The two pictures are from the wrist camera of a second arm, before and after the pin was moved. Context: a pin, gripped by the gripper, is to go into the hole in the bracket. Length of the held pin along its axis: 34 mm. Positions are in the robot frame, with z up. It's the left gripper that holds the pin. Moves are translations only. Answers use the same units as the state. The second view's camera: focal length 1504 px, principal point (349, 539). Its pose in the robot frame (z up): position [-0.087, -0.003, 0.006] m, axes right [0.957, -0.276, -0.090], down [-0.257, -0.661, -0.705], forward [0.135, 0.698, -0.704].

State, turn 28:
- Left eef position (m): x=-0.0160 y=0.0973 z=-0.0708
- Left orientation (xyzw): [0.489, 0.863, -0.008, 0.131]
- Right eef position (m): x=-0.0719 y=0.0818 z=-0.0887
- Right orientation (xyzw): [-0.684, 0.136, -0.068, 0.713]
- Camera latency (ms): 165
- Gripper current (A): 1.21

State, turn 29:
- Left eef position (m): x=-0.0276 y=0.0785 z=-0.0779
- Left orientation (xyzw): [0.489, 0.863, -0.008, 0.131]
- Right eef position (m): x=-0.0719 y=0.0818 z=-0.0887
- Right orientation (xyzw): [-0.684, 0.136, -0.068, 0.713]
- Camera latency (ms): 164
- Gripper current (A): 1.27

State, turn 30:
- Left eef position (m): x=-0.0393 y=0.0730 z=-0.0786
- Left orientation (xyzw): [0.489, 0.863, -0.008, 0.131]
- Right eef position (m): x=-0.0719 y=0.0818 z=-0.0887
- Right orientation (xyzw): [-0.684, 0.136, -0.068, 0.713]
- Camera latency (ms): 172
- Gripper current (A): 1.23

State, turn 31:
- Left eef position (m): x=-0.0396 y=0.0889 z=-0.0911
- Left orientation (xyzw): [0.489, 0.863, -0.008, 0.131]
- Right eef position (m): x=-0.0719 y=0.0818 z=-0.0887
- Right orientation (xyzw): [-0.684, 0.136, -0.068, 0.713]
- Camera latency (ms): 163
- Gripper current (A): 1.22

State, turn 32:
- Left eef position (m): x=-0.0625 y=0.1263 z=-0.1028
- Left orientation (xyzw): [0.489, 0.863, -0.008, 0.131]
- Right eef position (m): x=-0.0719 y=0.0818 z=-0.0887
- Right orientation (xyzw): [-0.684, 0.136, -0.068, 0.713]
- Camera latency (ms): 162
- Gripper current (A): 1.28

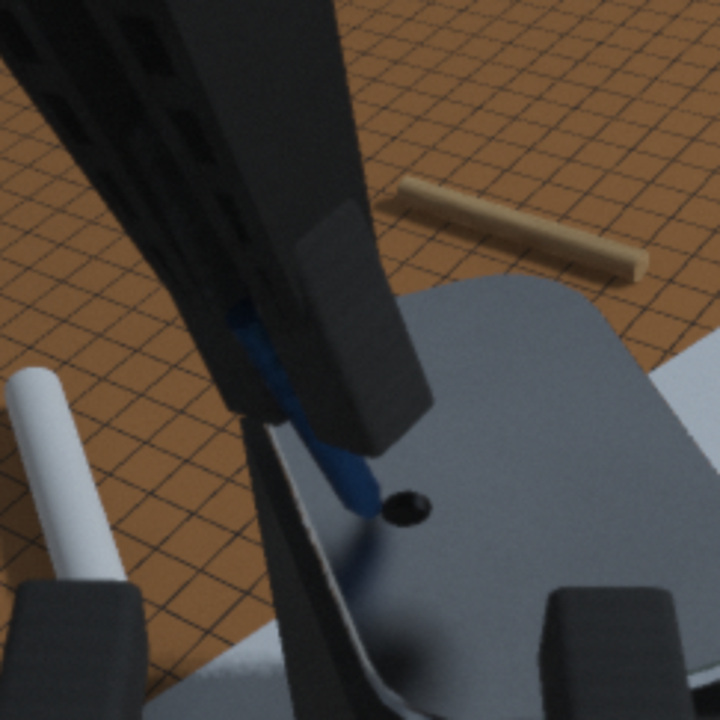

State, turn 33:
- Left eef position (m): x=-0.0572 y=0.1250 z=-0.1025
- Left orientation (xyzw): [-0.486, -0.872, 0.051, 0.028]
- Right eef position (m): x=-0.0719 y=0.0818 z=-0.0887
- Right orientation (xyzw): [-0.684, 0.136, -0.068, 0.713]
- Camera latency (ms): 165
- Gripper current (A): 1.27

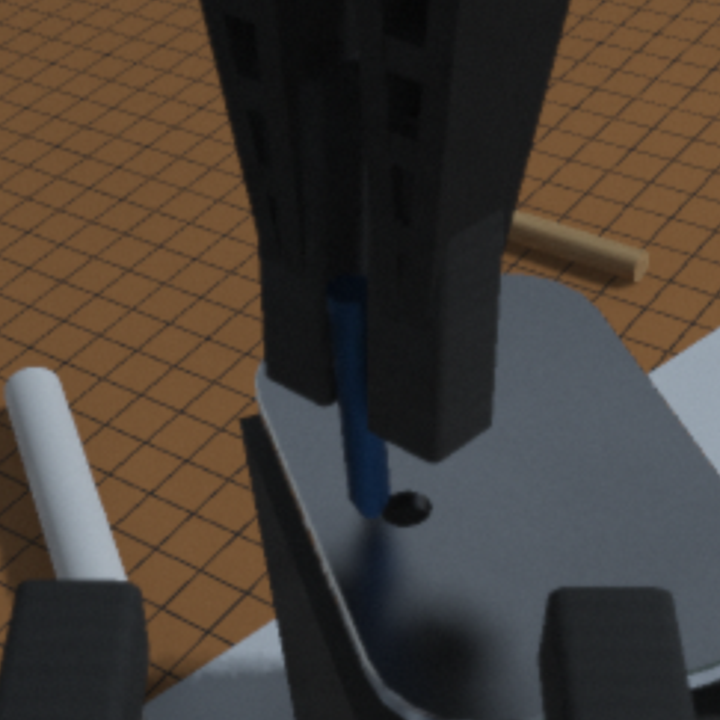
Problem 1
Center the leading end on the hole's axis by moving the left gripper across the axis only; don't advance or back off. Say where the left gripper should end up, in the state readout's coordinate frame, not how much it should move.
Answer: x=-0.0529 y=0.1250 z=-0.1025
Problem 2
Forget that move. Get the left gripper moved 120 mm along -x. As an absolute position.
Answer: x=-0.1772 y=0.1250 z=-0.1025
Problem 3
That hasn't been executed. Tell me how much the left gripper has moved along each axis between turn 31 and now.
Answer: x=-0.0176 y=0.0361 z=-0.0114
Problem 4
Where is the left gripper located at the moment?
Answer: x=-0.0572 y=0.1250 z=-0.1025
